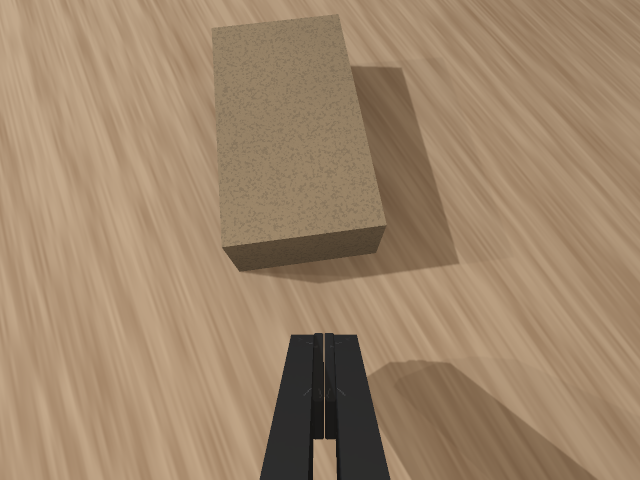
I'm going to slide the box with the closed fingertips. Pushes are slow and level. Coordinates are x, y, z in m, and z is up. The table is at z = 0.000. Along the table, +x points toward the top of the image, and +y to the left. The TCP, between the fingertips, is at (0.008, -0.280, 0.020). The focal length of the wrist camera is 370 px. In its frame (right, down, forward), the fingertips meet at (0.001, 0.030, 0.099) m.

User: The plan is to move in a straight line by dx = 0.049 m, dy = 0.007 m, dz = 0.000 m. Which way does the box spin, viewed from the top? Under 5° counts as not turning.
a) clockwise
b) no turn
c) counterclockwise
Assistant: b

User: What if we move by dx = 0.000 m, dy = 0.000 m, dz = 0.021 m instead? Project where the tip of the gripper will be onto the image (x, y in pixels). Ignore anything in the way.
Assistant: (323, 342)
